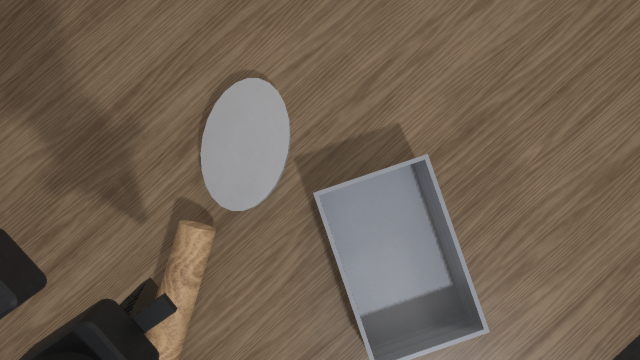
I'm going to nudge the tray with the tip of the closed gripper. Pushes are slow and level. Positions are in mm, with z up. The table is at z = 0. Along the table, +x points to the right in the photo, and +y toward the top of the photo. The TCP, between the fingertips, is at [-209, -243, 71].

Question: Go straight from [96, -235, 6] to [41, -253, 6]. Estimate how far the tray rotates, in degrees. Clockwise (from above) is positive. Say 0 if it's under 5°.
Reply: 16
